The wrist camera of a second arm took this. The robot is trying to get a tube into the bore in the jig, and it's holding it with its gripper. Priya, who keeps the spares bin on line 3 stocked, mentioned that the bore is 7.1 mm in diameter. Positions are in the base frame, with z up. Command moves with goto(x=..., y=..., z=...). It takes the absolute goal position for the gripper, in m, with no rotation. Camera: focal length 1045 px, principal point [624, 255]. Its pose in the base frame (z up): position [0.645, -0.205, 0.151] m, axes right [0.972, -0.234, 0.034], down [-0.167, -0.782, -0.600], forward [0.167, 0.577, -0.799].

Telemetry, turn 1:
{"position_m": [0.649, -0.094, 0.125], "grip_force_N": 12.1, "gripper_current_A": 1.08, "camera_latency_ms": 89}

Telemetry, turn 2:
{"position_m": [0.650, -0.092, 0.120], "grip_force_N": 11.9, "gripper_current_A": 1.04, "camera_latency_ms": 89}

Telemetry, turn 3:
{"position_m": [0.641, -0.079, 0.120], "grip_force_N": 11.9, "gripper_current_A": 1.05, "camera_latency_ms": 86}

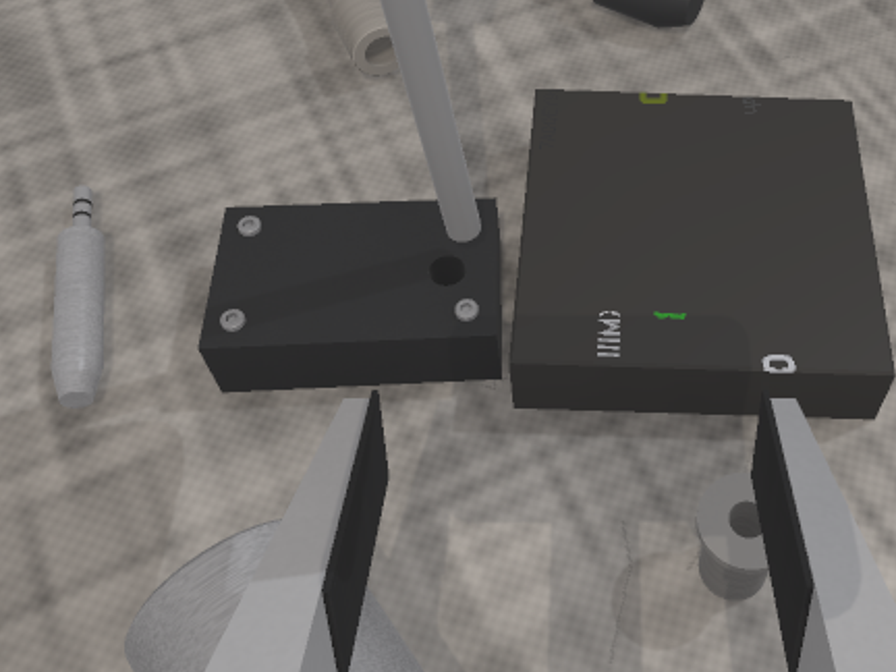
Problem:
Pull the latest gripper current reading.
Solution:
1.05 A
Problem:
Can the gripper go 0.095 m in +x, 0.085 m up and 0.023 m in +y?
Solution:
goto(x=0.736, y=-0.056, z=0.205)
